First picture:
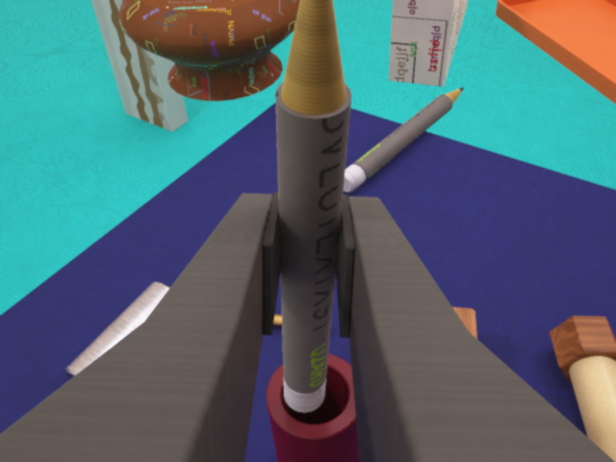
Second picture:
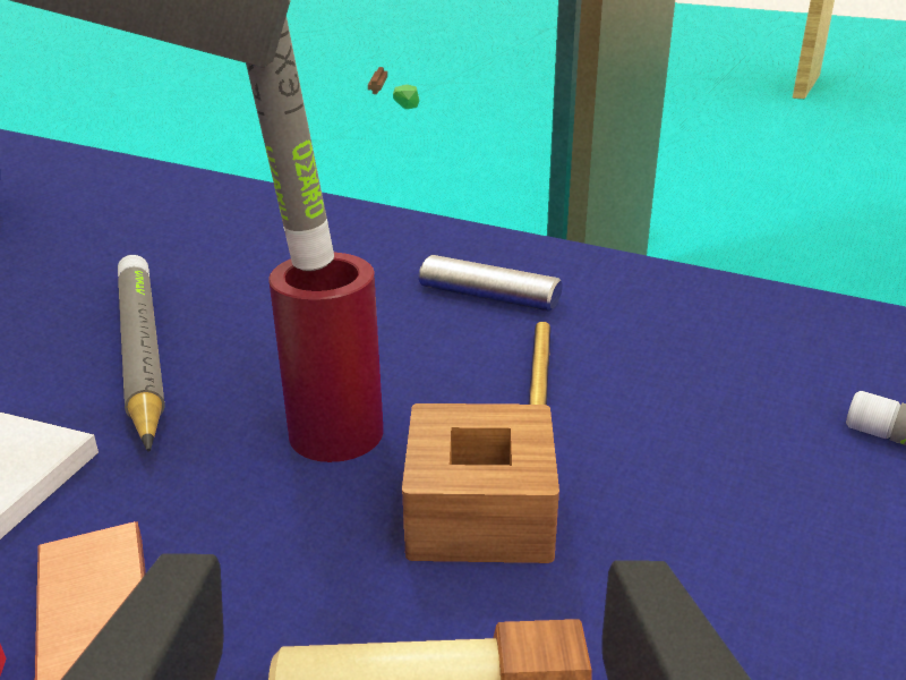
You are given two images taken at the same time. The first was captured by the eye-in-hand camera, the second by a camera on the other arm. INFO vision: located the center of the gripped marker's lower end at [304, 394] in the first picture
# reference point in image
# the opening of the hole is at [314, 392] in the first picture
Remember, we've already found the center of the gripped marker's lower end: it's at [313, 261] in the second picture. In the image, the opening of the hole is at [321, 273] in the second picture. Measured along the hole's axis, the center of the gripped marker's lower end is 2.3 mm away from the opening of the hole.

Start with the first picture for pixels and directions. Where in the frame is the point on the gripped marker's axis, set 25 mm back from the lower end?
[305, 349]
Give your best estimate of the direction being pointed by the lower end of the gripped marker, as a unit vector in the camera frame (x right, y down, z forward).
[-0.02, 0.66, 0.75]
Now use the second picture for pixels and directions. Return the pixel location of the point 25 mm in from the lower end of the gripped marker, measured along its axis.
[295, 175]
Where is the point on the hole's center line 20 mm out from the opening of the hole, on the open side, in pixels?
[315, 202]
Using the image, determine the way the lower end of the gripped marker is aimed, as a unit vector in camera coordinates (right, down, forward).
[0.10, 0.81, 0.57]
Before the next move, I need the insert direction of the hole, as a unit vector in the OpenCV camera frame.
[0.01, 0.86, 0.51]
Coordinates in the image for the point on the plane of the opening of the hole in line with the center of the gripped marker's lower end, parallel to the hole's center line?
[314, 269]
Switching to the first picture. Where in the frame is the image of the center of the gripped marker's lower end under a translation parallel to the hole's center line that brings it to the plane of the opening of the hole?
[304, 398]
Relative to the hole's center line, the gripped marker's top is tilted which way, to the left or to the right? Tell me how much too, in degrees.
Right, 3.4°
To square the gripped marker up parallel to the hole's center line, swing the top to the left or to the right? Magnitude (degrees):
Left, 3.4°
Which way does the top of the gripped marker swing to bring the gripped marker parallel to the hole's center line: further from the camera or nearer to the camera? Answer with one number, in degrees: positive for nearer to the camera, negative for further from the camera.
-5.9
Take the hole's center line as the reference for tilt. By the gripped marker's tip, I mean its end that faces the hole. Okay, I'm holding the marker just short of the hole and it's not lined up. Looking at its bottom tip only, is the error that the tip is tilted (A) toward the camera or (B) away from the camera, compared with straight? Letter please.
B
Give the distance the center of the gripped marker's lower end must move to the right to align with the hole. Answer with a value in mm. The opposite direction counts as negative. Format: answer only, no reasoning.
3.0
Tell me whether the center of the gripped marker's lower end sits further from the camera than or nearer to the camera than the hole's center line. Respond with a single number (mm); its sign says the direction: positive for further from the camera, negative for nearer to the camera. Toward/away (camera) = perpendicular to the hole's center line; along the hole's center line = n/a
-1.7
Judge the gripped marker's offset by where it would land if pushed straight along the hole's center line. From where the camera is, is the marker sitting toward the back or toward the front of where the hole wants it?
front
